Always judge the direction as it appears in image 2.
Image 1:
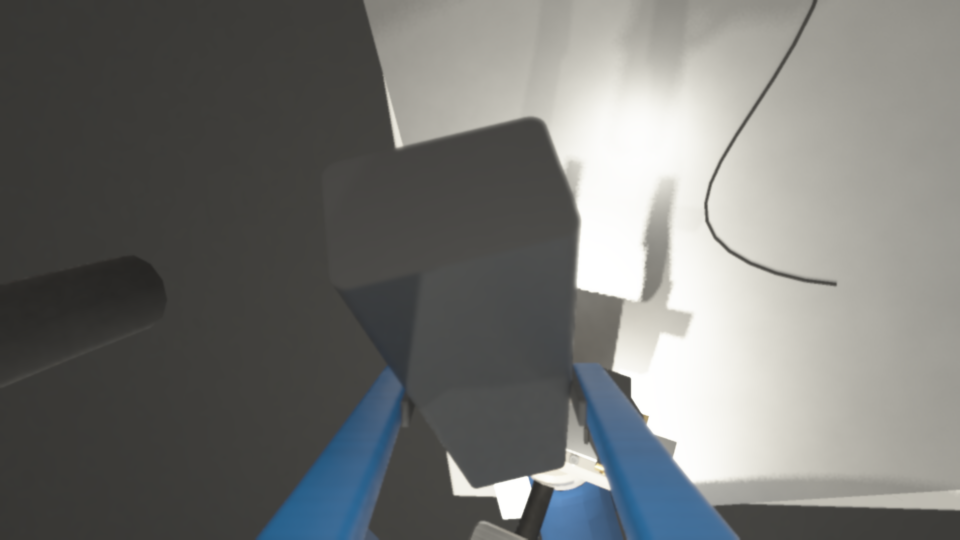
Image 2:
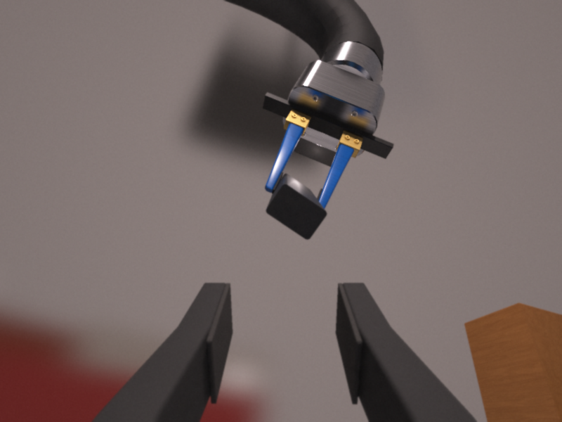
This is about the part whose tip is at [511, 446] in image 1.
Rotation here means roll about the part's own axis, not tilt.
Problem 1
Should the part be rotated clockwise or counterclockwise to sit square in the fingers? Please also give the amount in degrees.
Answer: counterclockwise, 12°
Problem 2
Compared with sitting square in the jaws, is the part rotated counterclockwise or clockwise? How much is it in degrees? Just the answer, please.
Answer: clockwise, 12°
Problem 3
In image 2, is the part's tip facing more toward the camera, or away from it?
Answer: toward
